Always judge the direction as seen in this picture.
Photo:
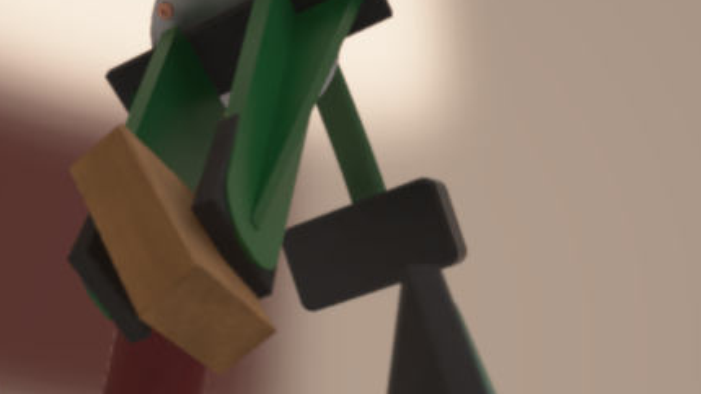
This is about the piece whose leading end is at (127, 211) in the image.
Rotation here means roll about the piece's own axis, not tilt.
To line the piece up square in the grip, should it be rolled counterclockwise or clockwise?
clockwise
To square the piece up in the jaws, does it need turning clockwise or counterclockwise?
clockwise
